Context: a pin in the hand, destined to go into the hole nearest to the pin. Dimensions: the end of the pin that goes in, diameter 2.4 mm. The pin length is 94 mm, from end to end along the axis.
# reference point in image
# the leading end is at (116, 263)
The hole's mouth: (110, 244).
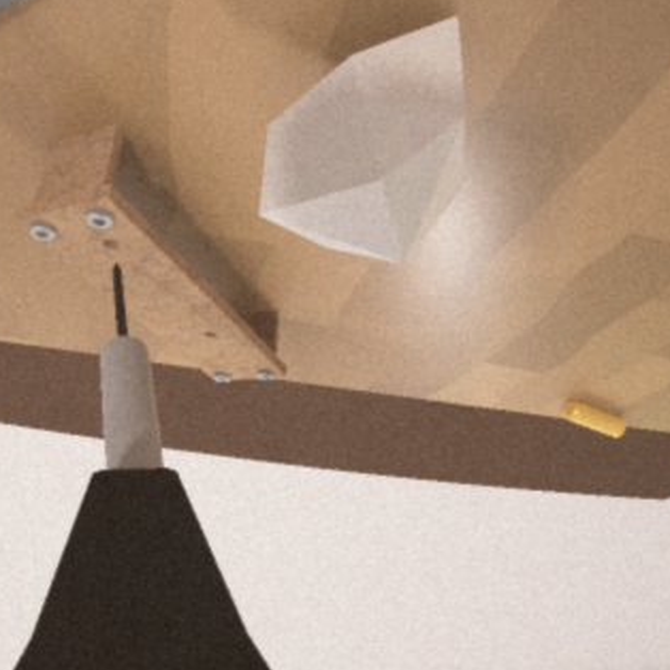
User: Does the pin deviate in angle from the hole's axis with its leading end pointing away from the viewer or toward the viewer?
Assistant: Away
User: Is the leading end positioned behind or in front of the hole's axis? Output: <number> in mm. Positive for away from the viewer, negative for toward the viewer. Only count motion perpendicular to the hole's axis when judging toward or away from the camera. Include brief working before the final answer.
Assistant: Leading end at (116, 263), hole at (110, 244)
Gap along the axis ≈ 2.8 mm
Pushed straight in, it lands at (118, 253)
Its miss has a component of 7.3 px away from the viewer
Scale that way ≈ 1.94 px/mm
Offset = 7.3 / 1.94 = 3.8 mm
Answer: 3.8
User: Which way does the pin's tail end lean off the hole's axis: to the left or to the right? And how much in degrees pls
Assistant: 8 degrees right
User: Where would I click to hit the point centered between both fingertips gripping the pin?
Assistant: (135, 498)
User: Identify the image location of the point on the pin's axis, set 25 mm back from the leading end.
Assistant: (121, 322)
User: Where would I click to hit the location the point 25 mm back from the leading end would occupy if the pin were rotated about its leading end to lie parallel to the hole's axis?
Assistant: (98, 357)
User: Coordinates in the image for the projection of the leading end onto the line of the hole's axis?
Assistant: (108, 254)
